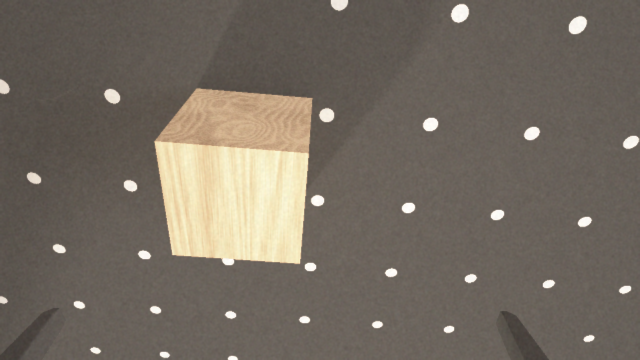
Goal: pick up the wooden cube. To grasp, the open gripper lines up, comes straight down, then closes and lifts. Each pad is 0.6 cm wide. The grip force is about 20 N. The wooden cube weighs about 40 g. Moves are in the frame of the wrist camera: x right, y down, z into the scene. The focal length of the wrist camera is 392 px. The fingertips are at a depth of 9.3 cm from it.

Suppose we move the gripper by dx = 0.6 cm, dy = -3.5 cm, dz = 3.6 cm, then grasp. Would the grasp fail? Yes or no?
No

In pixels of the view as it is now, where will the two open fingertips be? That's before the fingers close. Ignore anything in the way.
(152, 169) and (466, 171)

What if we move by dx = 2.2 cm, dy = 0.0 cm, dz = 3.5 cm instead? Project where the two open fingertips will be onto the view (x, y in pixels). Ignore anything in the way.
(200, 277) and (516, 279)

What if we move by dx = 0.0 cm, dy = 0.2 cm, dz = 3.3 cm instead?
(130, 284) and (450, 286)
